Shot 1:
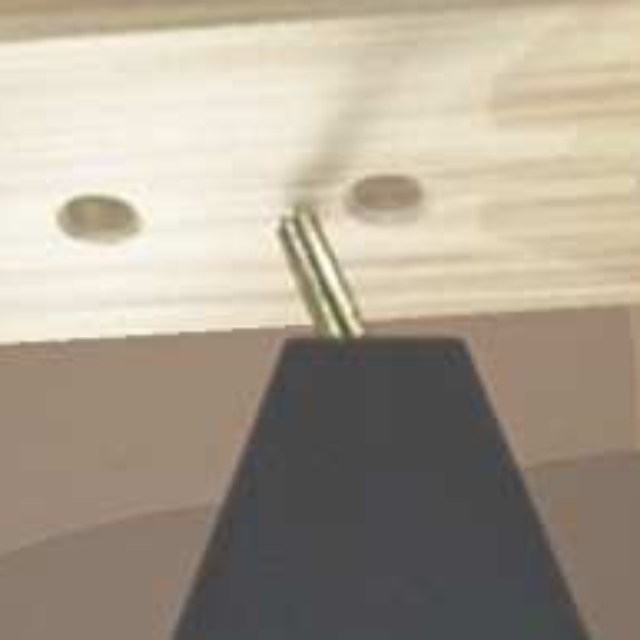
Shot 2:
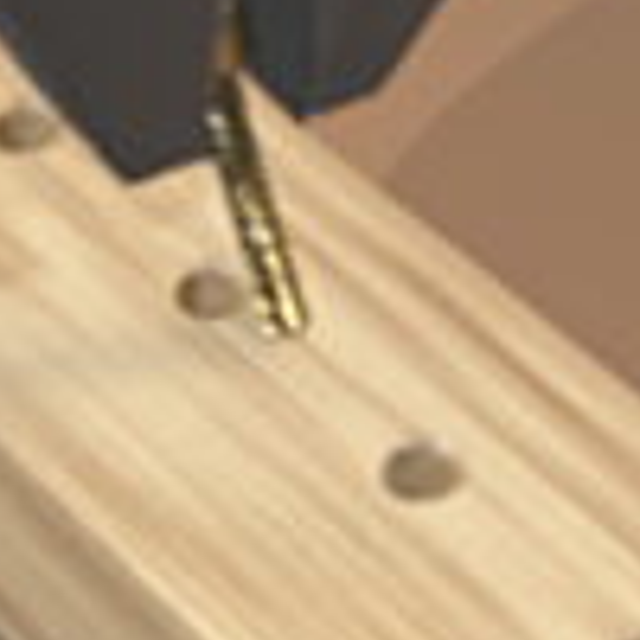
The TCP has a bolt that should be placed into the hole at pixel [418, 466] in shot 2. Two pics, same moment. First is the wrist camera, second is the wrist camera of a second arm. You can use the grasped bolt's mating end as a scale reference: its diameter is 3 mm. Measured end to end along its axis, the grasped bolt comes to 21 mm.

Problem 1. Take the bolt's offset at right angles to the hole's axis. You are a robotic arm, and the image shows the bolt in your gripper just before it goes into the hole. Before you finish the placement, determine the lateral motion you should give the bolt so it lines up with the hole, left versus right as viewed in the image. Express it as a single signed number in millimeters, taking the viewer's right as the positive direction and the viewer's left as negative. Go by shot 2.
+8.4 mm

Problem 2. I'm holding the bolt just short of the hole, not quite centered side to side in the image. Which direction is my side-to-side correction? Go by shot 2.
Rightward.

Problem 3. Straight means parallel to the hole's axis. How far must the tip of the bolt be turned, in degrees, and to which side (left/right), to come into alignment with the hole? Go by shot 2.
18.2 degrees, left

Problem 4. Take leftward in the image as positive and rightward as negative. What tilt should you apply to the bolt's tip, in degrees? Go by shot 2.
18.2°

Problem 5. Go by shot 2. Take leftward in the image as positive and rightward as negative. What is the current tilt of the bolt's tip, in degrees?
-18.2°

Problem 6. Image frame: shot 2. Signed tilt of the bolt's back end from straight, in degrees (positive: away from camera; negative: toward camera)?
+10.3°

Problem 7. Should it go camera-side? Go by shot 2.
Yes.
